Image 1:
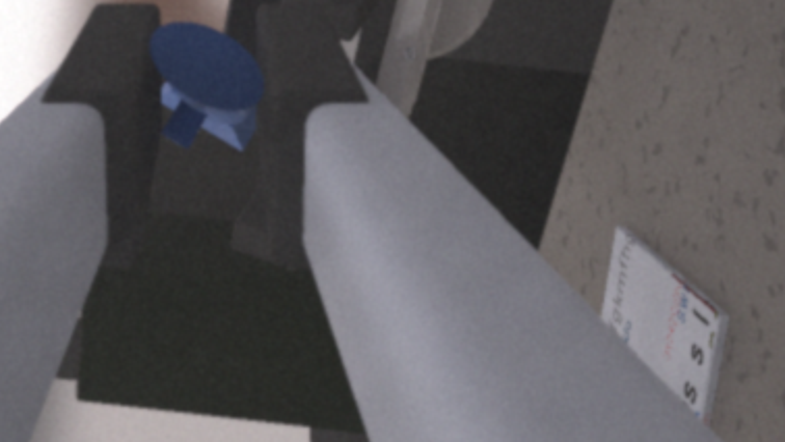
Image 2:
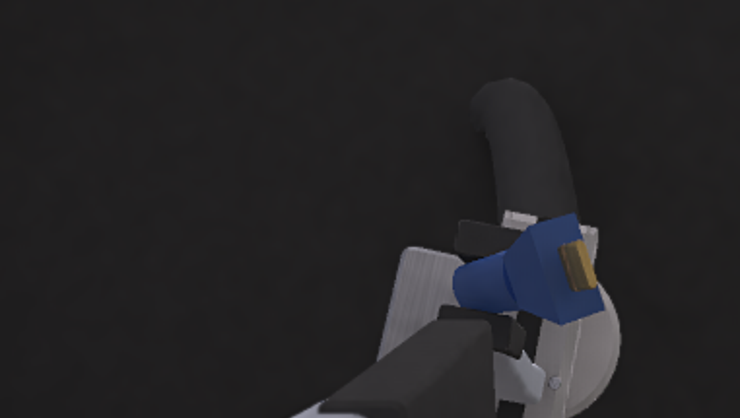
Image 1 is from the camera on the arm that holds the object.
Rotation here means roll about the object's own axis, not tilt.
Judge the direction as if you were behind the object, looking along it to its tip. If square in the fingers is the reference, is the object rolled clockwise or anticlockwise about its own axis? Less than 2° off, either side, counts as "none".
clockwise
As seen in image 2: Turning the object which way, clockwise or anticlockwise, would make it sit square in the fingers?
clockwise
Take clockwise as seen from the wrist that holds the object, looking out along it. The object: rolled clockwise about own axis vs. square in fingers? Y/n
yes
